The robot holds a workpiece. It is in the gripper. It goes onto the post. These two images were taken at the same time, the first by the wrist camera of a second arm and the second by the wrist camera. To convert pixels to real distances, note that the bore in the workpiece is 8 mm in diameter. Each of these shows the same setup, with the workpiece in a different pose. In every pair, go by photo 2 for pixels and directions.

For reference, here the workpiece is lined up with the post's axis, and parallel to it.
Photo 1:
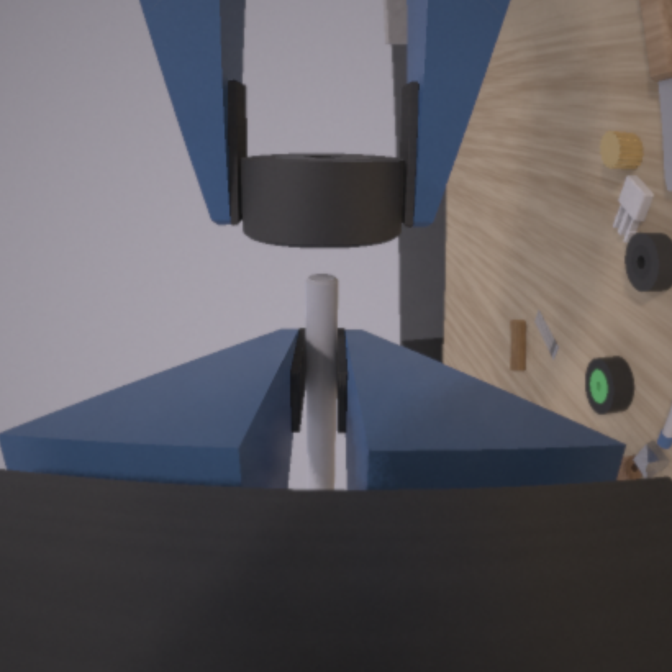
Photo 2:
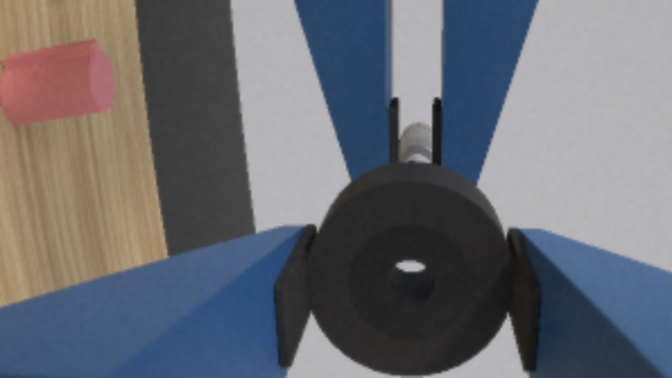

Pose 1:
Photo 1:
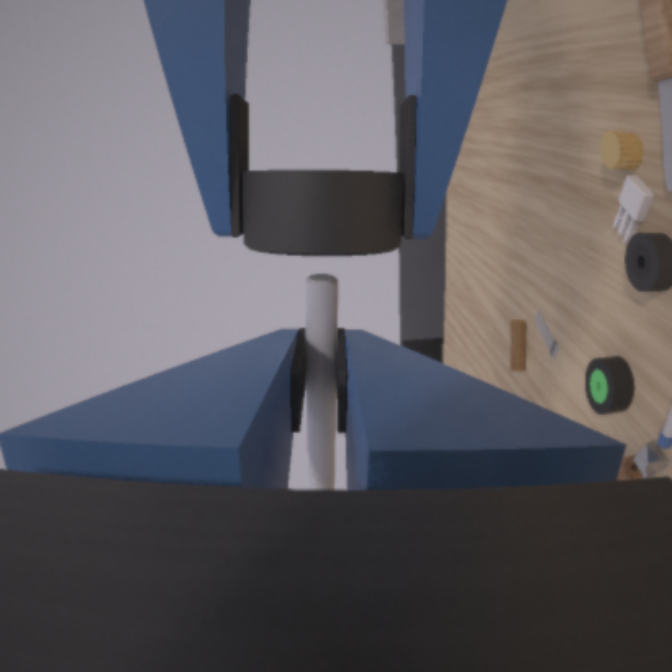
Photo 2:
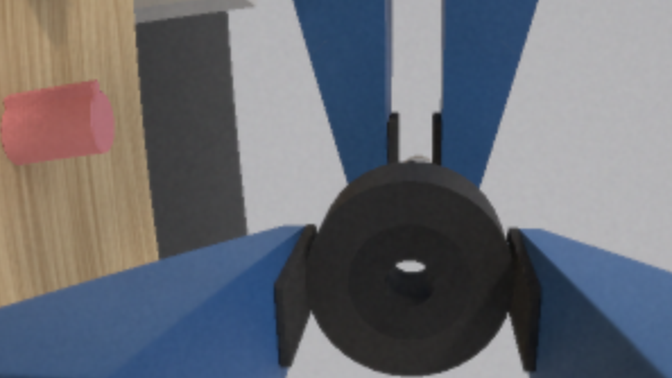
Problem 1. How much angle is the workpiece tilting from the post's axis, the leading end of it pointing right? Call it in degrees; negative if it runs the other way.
0
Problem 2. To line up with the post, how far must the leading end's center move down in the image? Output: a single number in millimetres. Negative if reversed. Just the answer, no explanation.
0.1
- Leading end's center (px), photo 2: (411, 251)
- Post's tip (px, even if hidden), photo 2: (412, 243)

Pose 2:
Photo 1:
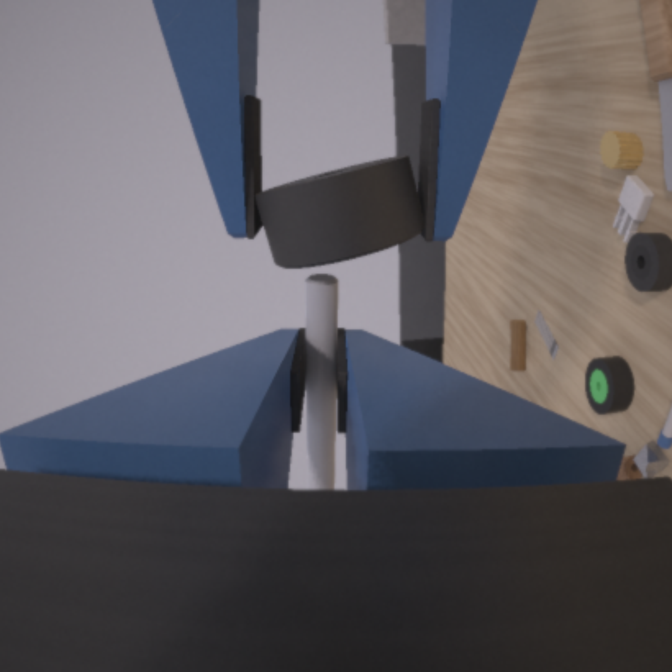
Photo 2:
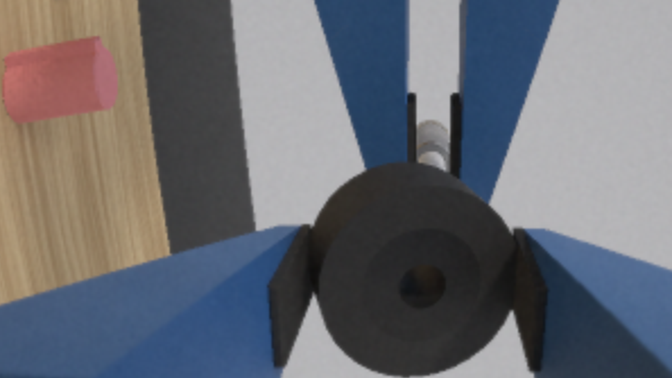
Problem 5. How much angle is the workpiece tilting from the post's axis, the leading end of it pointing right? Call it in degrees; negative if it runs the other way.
-16
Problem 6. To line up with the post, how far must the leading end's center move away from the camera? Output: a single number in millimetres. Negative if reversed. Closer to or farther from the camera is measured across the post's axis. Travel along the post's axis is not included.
-1.6
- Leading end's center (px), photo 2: (399, 251)
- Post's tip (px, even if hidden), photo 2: (432, 232)

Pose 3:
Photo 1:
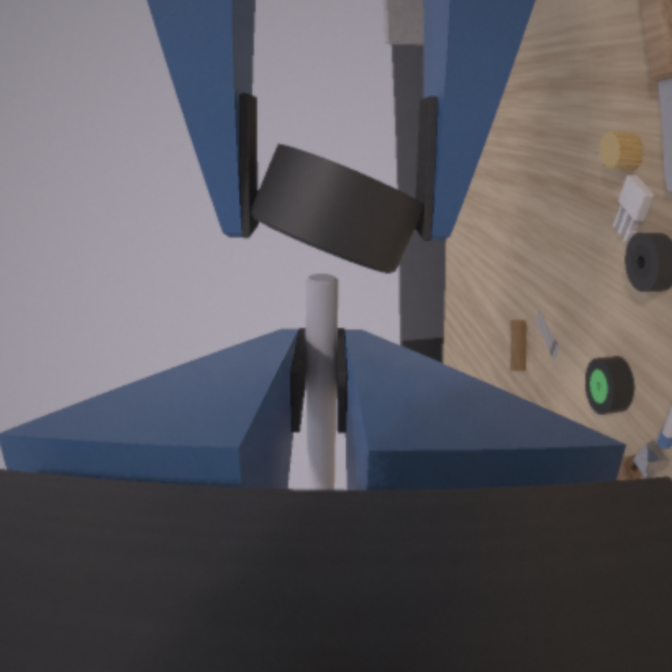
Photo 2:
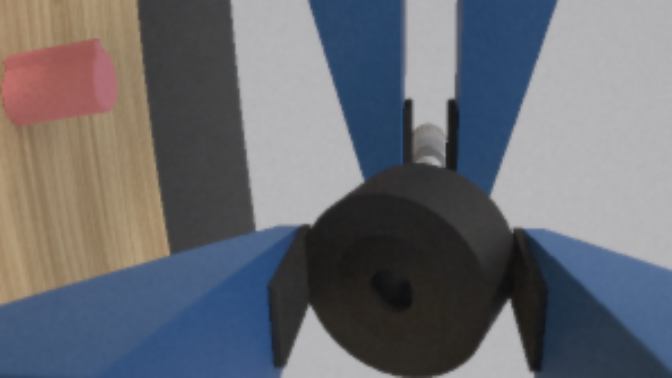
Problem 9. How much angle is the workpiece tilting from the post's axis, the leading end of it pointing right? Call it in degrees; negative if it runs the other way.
22
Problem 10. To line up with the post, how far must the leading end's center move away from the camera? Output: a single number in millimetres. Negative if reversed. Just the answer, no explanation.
0.2
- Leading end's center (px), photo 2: (428, 251)
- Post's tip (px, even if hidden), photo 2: (428, 239)
